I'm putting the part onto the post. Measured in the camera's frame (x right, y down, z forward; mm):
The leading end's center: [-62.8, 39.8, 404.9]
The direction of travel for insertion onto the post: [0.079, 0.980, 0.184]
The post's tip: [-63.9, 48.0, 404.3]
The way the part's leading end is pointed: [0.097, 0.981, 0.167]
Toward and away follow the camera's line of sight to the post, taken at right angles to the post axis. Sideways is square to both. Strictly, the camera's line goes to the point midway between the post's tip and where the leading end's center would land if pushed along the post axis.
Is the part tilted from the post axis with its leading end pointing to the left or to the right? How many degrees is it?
right, 1°

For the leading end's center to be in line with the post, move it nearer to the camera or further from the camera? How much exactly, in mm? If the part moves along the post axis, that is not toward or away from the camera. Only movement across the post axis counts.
nearer, 2 mm

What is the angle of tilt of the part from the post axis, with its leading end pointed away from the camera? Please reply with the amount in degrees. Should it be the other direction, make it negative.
-1

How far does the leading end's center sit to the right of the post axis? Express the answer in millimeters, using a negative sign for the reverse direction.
2
